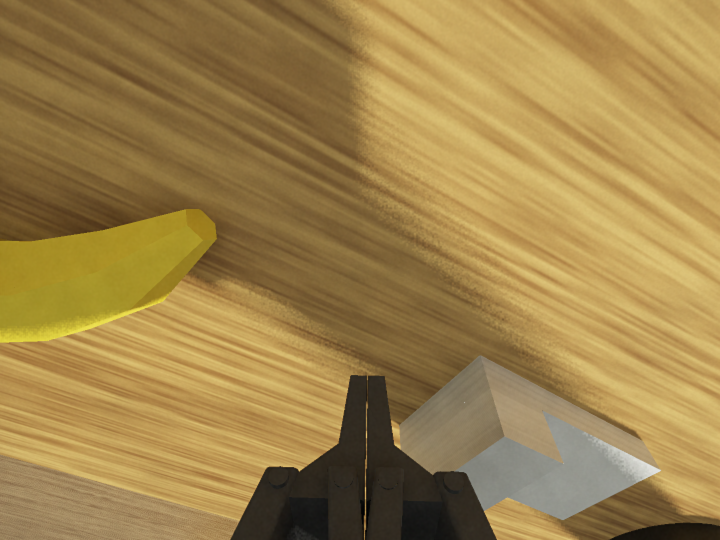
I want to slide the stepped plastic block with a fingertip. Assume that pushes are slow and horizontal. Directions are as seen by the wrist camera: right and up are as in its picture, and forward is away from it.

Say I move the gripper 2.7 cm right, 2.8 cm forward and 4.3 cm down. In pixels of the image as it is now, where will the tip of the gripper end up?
(435, 488)

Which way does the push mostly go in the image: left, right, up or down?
down

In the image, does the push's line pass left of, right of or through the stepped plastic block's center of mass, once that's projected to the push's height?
Left of it

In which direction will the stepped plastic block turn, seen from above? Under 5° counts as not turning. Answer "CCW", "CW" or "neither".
CCW

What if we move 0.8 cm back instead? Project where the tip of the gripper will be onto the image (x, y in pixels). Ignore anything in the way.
(367, 409)

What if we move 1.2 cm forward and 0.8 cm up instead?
(366, 365)
